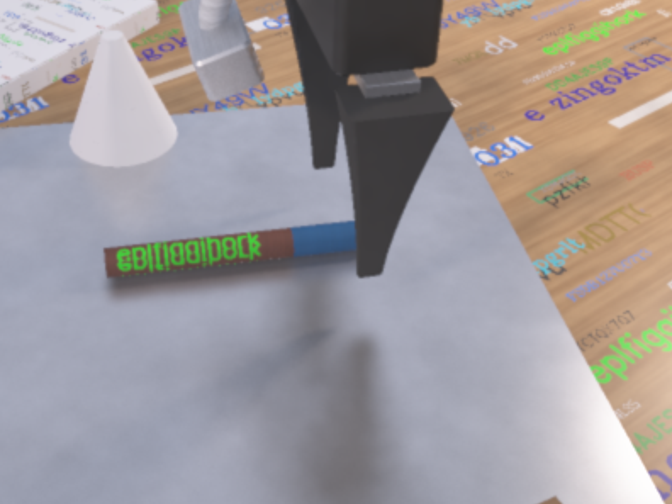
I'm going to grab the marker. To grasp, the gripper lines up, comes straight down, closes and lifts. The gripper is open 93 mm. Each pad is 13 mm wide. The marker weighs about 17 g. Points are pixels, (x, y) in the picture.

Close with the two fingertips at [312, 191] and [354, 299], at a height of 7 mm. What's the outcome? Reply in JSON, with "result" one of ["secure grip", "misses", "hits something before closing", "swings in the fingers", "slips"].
{"result": "secure grip"}
